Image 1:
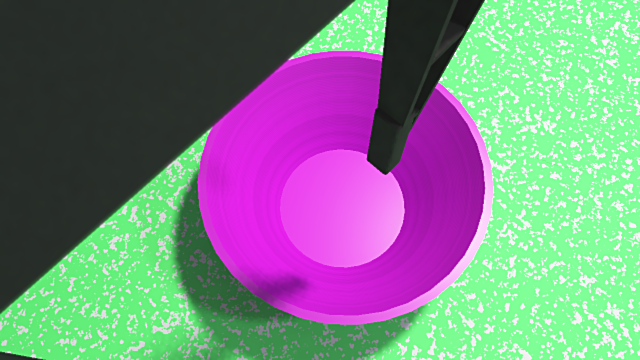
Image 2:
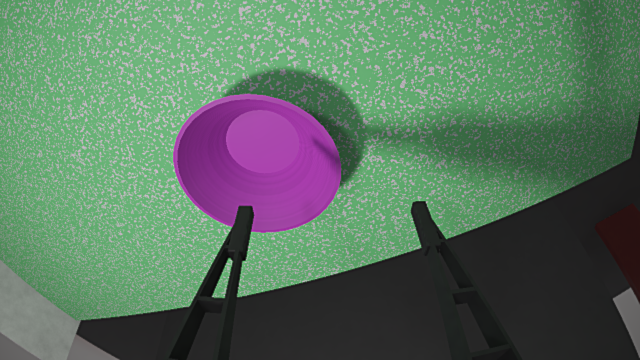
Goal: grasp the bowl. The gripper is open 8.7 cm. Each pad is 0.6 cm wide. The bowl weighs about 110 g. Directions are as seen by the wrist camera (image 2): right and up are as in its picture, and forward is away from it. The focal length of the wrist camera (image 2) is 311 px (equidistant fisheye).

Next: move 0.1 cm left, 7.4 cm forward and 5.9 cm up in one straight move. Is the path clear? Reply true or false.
true
